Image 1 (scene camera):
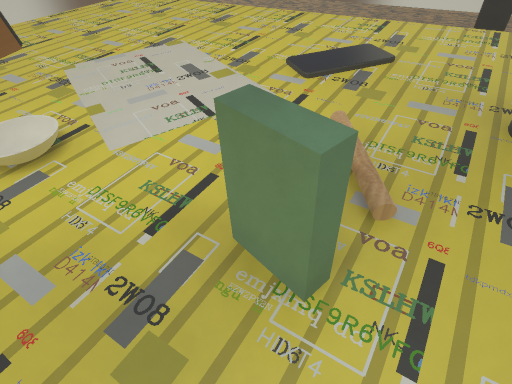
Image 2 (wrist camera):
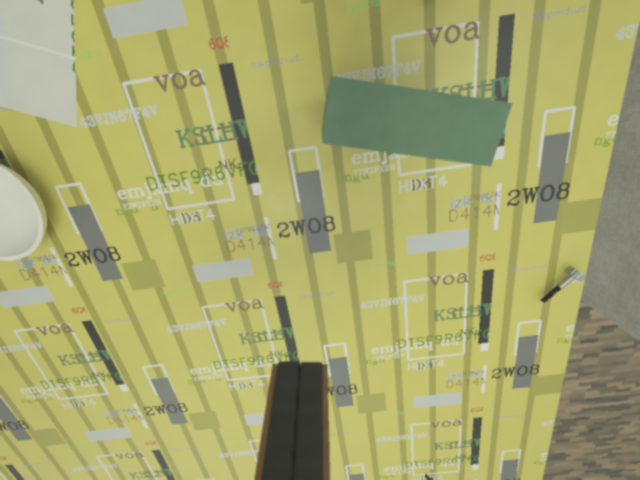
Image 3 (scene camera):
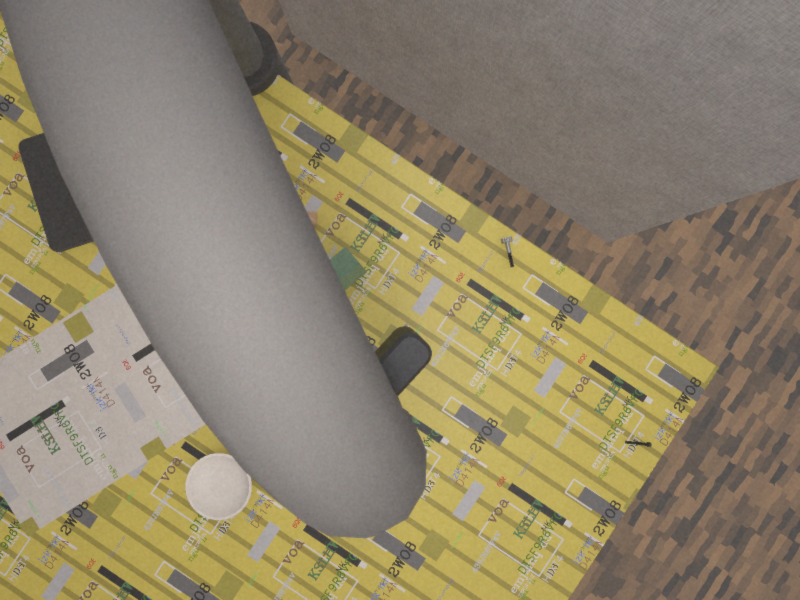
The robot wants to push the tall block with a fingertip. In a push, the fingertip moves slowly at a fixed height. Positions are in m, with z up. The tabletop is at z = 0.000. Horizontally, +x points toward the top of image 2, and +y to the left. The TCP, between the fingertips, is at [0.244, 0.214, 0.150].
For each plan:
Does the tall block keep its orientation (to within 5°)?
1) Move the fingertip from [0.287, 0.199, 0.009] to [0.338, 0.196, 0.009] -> No.
